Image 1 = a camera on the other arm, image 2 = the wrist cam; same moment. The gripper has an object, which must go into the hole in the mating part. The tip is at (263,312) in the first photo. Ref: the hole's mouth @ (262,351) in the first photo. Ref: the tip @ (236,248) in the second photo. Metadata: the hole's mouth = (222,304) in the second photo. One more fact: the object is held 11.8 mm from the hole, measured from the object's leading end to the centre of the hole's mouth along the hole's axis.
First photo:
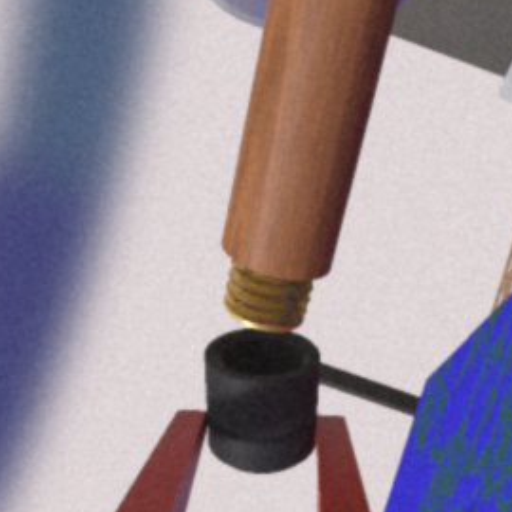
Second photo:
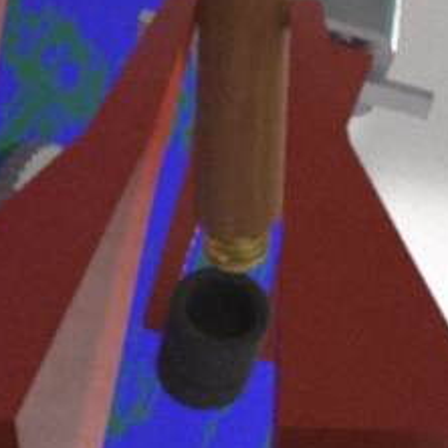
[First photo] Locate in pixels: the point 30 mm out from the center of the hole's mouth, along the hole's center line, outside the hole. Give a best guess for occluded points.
(263,205)
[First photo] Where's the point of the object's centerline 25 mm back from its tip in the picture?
(292,183)
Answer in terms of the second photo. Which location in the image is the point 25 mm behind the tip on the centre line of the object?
(239,161)
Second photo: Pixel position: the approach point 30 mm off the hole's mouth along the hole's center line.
(250,211)
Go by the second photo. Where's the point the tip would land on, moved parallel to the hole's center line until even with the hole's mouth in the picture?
(225,283)
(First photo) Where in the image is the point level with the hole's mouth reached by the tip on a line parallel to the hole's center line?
(263,367)
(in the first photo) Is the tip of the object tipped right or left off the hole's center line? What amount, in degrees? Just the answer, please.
11.1° left
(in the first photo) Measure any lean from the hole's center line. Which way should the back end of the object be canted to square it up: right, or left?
It should be canted left.
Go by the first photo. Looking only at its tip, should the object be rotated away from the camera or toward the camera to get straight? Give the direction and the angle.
Toward the camera, 2.6°
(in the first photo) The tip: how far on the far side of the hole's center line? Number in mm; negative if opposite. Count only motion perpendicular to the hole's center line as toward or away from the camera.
-6.5
